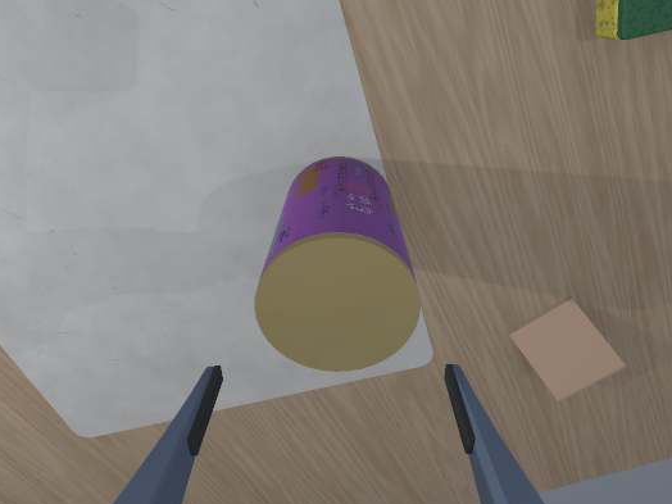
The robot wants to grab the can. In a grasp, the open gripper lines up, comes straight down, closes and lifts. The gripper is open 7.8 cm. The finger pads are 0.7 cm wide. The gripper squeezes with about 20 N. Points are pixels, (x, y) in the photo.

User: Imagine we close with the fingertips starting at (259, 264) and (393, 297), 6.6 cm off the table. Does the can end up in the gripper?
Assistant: Yes
